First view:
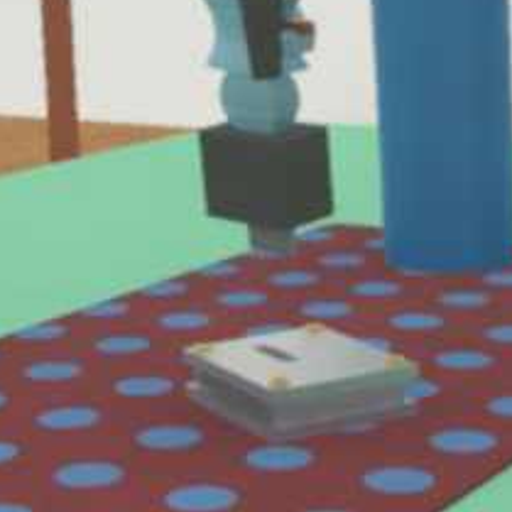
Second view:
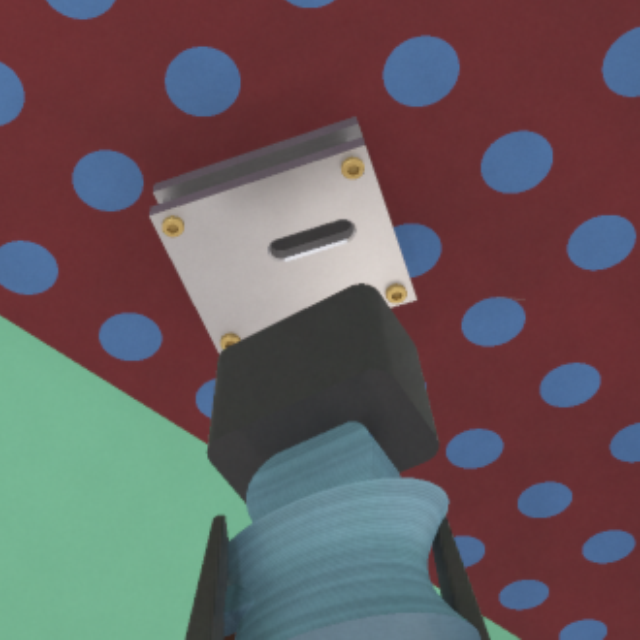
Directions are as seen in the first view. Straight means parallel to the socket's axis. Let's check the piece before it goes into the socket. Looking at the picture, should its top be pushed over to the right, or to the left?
Right

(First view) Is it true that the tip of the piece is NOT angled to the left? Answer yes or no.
yes

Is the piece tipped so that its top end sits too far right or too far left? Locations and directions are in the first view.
left

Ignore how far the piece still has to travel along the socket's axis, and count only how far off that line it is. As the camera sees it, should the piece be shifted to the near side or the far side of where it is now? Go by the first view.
the far side

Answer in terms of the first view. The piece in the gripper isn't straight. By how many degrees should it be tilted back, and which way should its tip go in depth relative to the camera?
5°, tip toward the camera

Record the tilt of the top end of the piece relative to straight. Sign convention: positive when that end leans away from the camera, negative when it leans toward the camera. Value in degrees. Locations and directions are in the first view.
-5°

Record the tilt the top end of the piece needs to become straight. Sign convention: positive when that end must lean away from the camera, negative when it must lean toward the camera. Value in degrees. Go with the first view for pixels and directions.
5°
